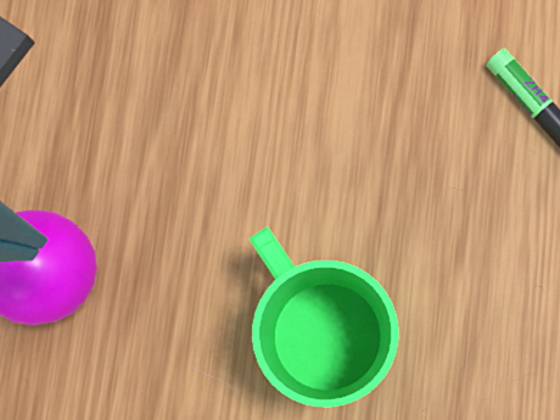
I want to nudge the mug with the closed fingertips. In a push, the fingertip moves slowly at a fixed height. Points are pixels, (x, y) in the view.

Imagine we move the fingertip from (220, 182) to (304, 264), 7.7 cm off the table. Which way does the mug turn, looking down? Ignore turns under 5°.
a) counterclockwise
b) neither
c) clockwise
c
